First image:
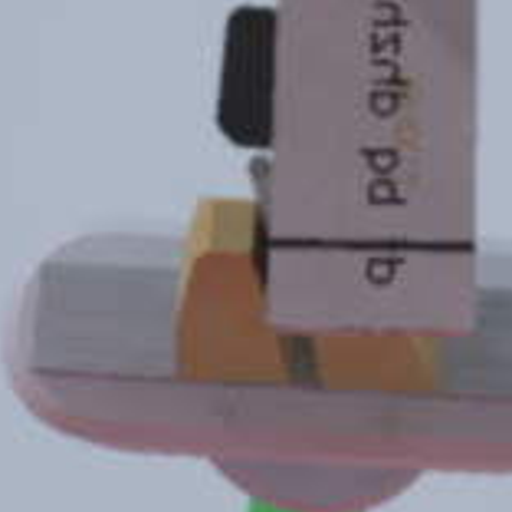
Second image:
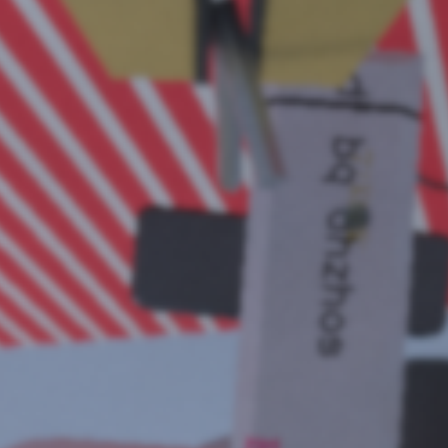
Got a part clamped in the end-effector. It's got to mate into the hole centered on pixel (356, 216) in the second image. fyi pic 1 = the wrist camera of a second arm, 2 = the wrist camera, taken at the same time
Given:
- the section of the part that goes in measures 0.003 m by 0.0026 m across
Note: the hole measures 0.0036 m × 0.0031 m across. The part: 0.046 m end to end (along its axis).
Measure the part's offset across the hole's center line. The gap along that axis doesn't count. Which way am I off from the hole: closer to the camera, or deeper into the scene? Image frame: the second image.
Deeper into the scene.
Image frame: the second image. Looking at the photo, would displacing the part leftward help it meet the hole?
No
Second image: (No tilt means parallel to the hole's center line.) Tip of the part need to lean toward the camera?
No
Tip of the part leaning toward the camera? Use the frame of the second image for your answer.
Yes
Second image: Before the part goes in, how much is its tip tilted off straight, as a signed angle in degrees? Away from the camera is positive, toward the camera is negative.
-2°
